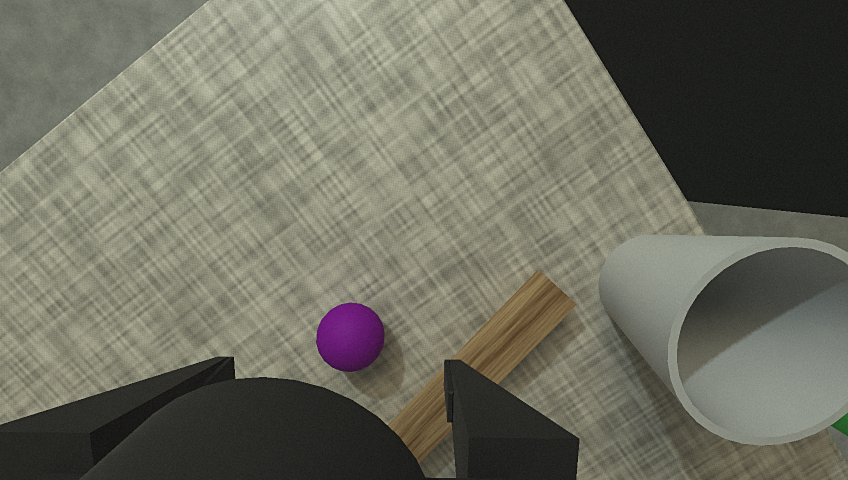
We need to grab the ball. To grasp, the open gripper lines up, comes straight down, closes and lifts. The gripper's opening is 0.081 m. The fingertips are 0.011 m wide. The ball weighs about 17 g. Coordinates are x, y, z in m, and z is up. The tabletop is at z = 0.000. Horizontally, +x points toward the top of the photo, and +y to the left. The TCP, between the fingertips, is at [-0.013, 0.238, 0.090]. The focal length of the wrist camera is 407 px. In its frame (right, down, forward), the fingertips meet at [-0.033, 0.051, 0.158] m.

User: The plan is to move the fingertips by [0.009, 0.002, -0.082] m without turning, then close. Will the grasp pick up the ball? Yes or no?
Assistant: No

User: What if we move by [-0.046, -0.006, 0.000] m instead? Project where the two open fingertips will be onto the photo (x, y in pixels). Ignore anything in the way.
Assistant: [257, 474] and [457, 476]

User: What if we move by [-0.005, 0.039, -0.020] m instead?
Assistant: [168, 359] and [352, 361]
